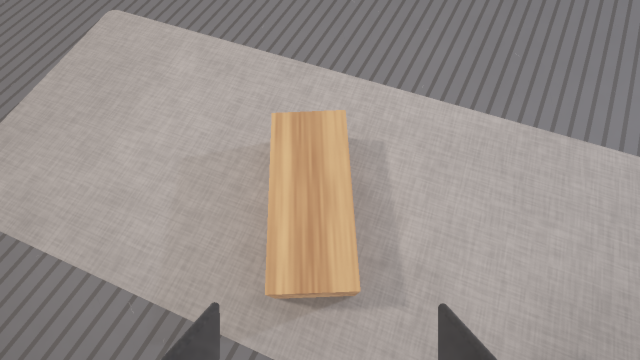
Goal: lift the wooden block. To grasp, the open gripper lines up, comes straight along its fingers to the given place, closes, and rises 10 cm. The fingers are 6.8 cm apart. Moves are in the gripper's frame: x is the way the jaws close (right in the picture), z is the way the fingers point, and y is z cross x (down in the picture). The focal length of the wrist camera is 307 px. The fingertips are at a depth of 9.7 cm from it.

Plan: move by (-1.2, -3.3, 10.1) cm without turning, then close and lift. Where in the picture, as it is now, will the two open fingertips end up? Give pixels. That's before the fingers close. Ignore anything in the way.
(256, 201) and (361, 201)

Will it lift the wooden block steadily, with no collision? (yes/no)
no

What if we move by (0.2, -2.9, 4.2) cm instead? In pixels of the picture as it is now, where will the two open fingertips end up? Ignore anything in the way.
(257, 219) and (408, 219)

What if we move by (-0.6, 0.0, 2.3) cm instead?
(225, 301) and (400, 302)

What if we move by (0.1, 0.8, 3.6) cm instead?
(252, 306) and (410, 307)

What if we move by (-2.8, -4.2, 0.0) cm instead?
(132, 200) and (347, 199)

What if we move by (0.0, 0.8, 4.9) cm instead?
(256, 296) and (399, 296)

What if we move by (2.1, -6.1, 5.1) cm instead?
(299, 151) and (442, 150)

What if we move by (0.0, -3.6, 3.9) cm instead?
(250, 206) and (405, 206)

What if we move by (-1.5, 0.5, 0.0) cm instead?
(174, 346) and (388, 348)
